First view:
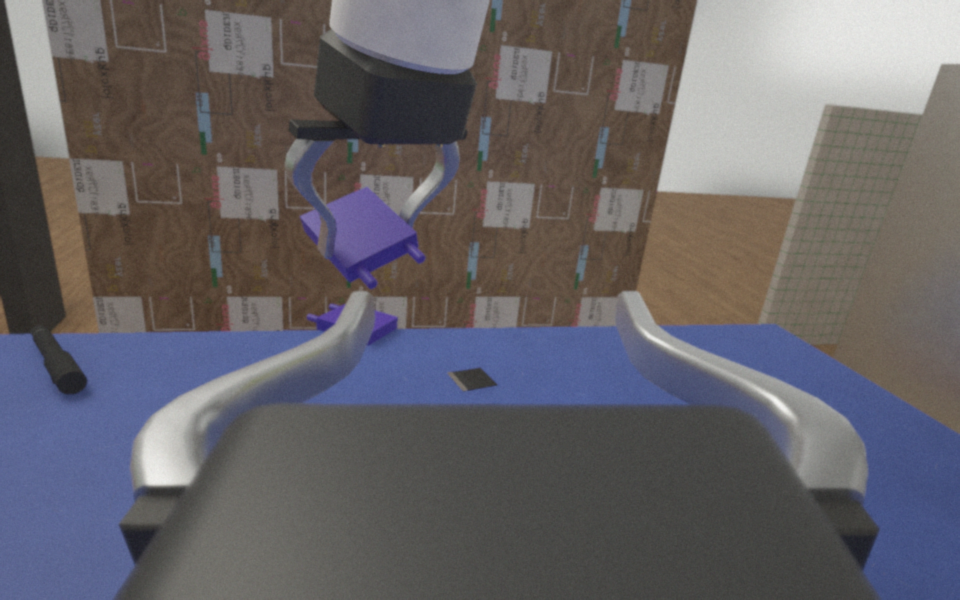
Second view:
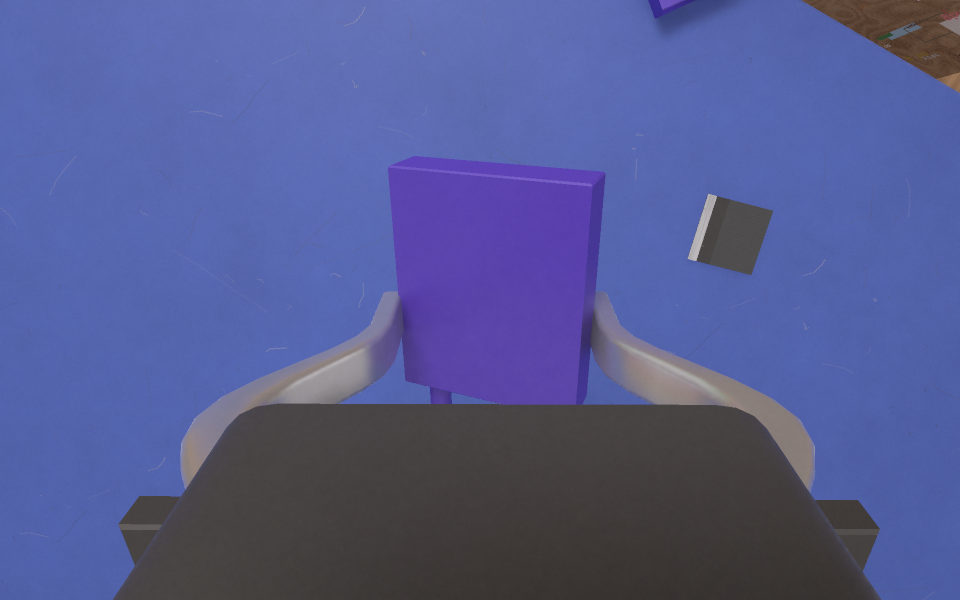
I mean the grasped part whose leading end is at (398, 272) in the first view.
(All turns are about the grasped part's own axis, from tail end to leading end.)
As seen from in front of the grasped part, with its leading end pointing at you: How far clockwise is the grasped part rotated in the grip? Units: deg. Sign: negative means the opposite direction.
-22
